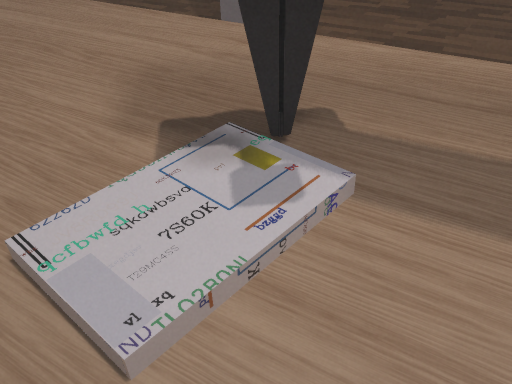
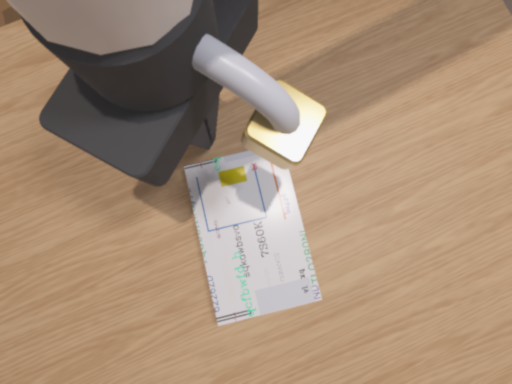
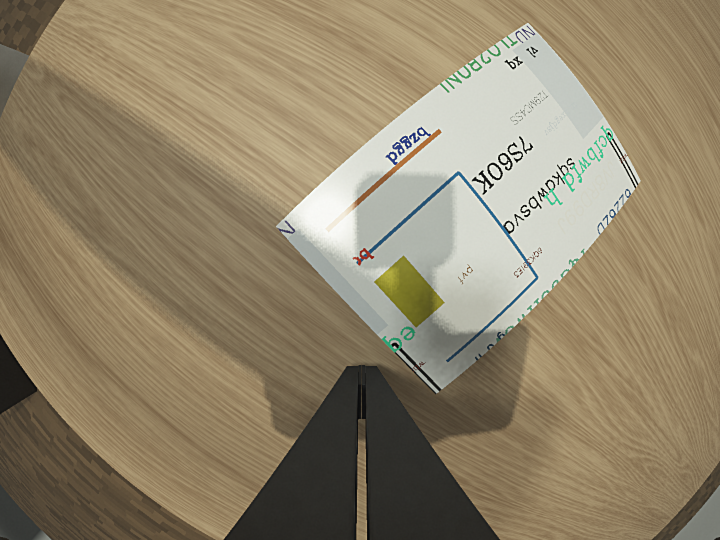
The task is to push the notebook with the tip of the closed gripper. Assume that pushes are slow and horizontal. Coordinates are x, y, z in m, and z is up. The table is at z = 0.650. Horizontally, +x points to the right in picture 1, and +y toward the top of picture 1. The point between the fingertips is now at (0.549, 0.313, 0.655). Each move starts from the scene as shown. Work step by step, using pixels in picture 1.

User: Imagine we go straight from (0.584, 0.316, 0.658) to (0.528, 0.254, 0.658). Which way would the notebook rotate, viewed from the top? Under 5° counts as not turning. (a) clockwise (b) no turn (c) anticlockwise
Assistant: Center of mass: (194, 214)
Path: (331, 122) to (244, 178)
Looking along the push, its line passes 0.001 m right of the center of mass.
That leaves almost no lever to turn it.
Answer: b

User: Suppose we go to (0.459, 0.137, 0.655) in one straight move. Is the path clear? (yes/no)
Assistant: Path of the gripper's tip: (279, 130) to (49, 377)
Height above the table: 0.005 m to 0.005 m
After 0.010 m, a finger hits the notebook at (261, 135).
Answer: no

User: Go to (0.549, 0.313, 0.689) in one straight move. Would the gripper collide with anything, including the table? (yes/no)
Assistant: Path of the gripper's tip: (279, 130) to (278, 82)
Height above the table: 0.005 m to 0.039 m
Nothing is in the way.
Answer: no

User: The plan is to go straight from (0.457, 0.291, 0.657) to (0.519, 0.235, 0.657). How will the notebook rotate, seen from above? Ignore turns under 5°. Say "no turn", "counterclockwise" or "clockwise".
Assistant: Center of mass: (194, 214)
Path: (133, 149) to (227, 201)
Looking along the push, its line passes 0.018 m left of the center of mass.
Pushing on the left turns it clockwise.
Answer: clockwise

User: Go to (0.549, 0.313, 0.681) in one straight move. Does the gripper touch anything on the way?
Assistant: Path of the gripper's tip: (279, 130) to (278, 95)
Height above the table: 0.005 m to 0.031 m
Nothing is in the way.
Answer: No

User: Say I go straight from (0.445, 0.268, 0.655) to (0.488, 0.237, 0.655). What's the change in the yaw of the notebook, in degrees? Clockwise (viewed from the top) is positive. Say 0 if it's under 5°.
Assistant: Center of mass: (194, 214)
Path: (105, 173) to (170, 202)
Looking along the push, its line passes 0.002 m left of the center of mass.
That leaves almost no lever to turn it.
Answer: 0
